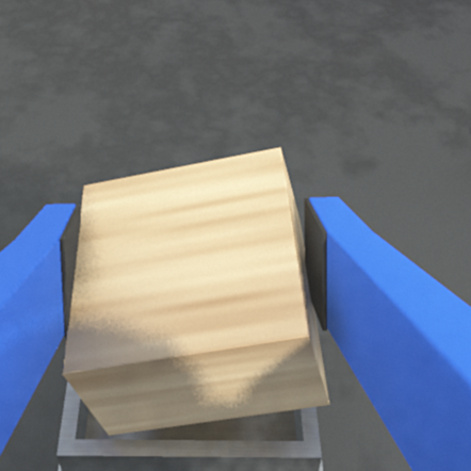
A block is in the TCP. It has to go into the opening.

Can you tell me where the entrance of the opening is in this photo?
(190, 336)

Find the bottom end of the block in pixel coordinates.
(212, 319)

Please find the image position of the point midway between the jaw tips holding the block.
(193, 244)

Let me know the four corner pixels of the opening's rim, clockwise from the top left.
(99, 252), (285, 252), (303, 441), (74, 439)

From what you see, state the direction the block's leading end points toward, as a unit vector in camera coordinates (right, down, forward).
[0.26, 0.72, 0.64]

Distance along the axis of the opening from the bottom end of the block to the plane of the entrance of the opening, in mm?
7 mm

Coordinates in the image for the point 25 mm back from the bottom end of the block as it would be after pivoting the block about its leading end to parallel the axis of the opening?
(212, 251)

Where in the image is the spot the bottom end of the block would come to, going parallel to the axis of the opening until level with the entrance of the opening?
(212, 336)

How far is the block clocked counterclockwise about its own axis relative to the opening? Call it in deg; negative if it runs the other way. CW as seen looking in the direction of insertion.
2

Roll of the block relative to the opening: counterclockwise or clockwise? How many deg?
counterclockwise, 2°

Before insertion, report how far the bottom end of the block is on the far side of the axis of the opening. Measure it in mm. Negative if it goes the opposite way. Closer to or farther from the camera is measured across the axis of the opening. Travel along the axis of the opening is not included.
0

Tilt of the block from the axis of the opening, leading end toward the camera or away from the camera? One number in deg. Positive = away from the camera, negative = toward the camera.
1

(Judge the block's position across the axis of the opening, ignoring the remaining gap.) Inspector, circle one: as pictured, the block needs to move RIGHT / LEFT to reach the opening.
Left

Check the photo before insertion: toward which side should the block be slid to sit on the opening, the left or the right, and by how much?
The left, 5 mm

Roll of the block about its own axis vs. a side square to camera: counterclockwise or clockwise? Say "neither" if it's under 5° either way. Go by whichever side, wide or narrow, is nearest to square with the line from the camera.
clockwise

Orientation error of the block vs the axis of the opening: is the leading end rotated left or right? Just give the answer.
right

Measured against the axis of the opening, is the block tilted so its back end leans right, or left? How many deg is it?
left, 14°
